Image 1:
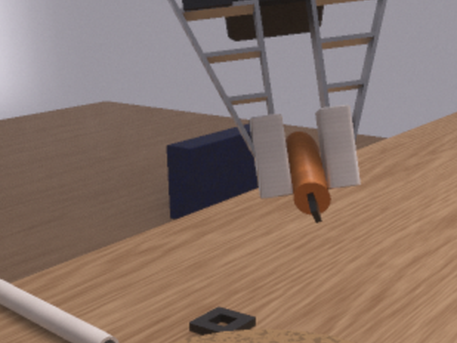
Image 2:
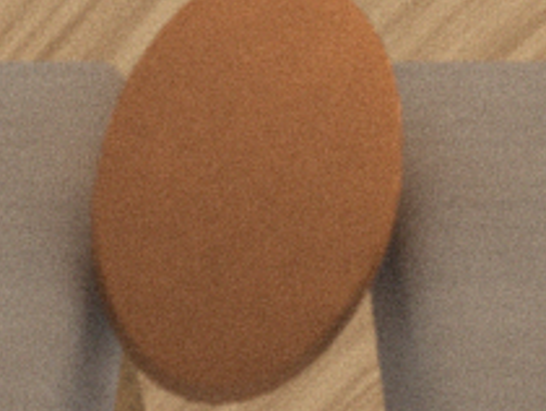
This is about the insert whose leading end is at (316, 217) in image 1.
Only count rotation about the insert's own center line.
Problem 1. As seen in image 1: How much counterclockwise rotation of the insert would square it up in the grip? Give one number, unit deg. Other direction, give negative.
-15
